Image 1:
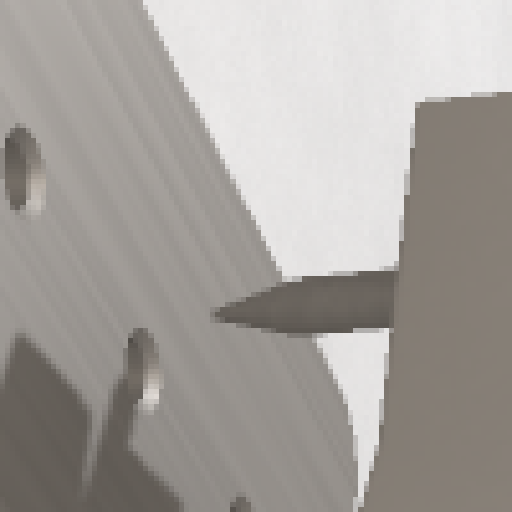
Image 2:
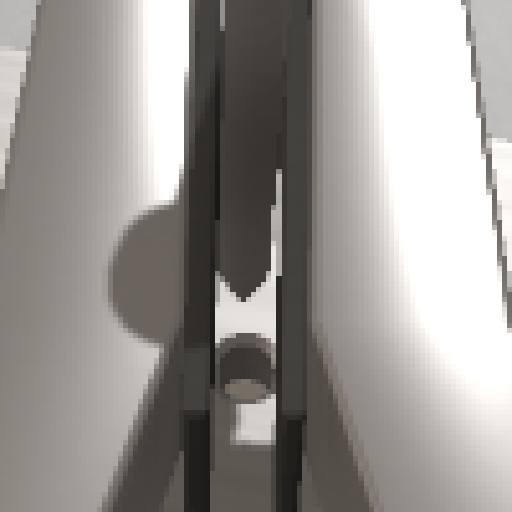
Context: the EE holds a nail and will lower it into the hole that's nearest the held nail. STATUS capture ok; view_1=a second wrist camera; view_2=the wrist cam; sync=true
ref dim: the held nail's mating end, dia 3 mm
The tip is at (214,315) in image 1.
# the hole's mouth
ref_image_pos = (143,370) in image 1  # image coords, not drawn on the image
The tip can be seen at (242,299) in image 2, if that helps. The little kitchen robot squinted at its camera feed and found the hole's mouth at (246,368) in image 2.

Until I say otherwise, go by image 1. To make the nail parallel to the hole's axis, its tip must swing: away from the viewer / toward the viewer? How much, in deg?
0°

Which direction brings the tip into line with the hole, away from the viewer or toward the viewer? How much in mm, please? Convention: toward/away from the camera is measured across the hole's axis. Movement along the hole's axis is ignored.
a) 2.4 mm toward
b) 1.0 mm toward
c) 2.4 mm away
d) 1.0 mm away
b

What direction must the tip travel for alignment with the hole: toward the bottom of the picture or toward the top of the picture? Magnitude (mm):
down, 2.5 mm
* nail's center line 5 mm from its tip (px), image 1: (306,306)
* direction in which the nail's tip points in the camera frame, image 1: [-0.98, 0.10, 0.20]
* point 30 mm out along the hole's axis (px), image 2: (255,123)
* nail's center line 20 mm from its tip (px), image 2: (250,133)
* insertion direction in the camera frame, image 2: [-0.02, 0.50, 0.87]
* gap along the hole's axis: 3.7 mm
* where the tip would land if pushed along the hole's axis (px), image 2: (241,325)
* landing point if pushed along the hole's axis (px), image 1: (146,321)
